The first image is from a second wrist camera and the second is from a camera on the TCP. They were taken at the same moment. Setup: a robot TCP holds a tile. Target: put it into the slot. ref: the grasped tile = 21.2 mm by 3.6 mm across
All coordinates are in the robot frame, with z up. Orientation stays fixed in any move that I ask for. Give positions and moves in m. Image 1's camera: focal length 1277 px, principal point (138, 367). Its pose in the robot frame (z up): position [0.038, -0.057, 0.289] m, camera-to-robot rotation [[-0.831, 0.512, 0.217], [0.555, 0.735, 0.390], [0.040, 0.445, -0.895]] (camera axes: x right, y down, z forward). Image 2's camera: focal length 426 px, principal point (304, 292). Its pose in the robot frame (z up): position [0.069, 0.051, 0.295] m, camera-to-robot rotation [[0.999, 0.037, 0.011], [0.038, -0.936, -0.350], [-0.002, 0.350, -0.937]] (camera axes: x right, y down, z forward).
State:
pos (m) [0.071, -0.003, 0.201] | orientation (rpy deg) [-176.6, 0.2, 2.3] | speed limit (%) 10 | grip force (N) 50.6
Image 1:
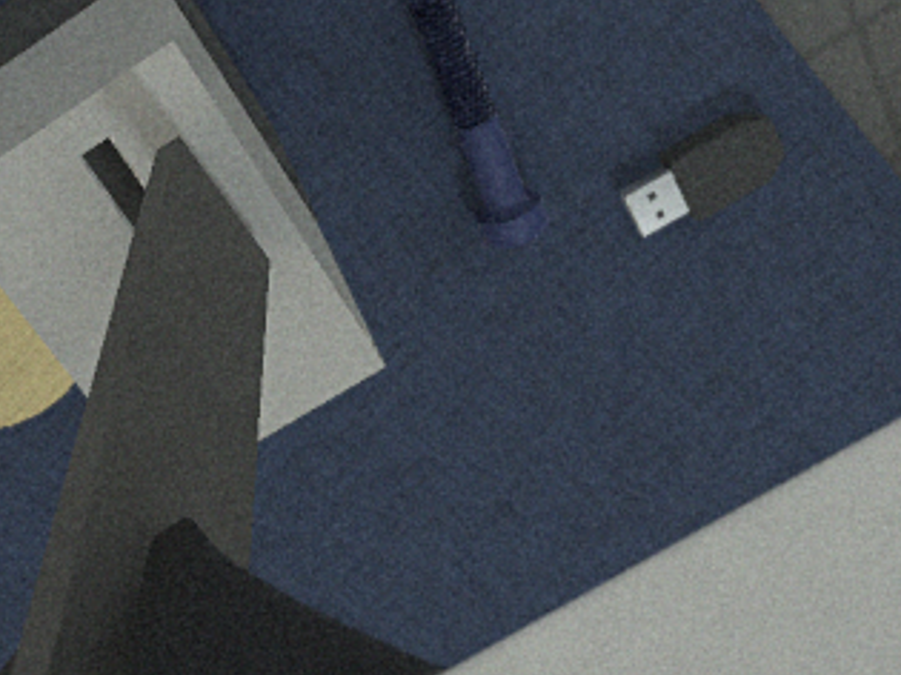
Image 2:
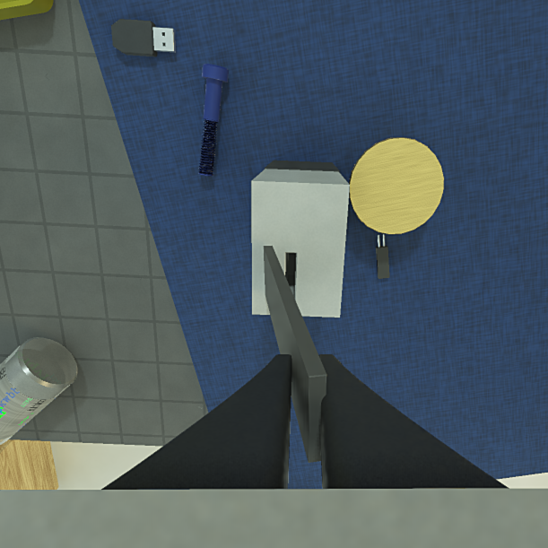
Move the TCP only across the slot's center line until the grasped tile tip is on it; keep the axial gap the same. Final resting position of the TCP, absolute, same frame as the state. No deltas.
[0.080, -0.007, 0.201]
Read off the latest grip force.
50.6 N
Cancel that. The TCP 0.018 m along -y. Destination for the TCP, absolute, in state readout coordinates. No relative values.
[0.071, -0.021, 0.201]
